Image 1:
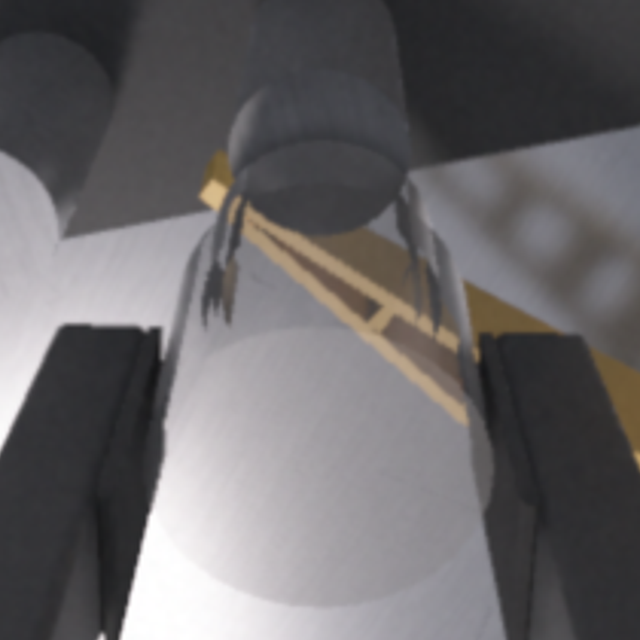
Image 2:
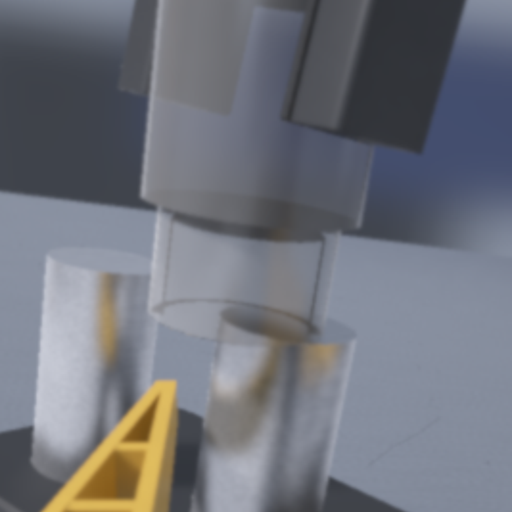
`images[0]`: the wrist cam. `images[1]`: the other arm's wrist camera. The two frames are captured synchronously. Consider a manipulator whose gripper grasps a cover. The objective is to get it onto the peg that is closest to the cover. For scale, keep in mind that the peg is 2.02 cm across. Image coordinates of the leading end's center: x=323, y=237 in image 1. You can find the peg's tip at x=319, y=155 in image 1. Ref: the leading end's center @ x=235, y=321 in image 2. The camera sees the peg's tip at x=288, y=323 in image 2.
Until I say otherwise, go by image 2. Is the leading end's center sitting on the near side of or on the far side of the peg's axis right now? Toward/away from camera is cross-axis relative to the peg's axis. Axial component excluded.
near side
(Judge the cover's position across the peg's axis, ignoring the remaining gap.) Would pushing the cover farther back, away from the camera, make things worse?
No
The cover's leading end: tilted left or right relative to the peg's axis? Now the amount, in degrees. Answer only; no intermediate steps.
right, 1°
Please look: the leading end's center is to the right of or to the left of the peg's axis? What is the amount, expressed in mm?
left, 7.4 mm
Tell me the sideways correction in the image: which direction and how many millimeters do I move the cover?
Right, 7.4 mm
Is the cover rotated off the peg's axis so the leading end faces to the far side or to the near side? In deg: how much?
far side, 1°
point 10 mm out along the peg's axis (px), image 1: x=318, y=195
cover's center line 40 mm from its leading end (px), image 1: x=317, y=468
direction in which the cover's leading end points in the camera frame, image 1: [0.01, -0.41, 0.91]
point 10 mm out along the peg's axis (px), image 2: x=299, y=256
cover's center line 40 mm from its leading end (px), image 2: x=278, y=8
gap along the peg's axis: 0.8 mm
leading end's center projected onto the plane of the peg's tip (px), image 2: x=235, y=326
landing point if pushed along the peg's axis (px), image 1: x=323, y=234
